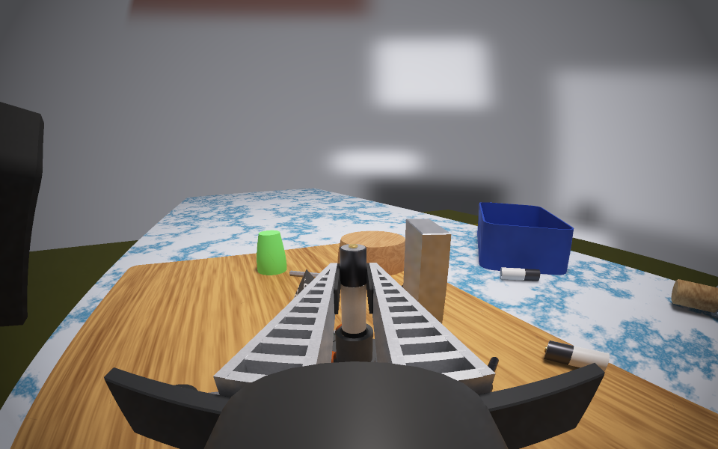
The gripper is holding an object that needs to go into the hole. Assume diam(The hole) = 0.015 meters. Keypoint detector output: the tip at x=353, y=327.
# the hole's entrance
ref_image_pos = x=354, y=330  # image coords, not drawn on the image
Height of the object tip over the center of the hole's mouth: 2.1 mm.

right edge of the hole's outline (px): x=366, y=330
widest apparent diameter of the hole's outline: 25 px
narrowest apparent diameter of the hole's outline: 13 px
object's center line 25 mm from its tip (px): x=353, y=290
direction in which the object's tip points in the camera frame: [0.01, 0.98, 0.20]
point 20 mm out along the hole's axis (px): x=353, y=301
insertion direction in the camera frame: [0.01, 0.98, 0.20]
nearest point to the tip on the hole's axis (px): x=354, y=327
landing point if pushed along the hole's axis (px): x=353, y=330
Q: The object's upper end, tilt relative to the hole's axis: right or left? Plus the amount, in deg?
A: 0.0°
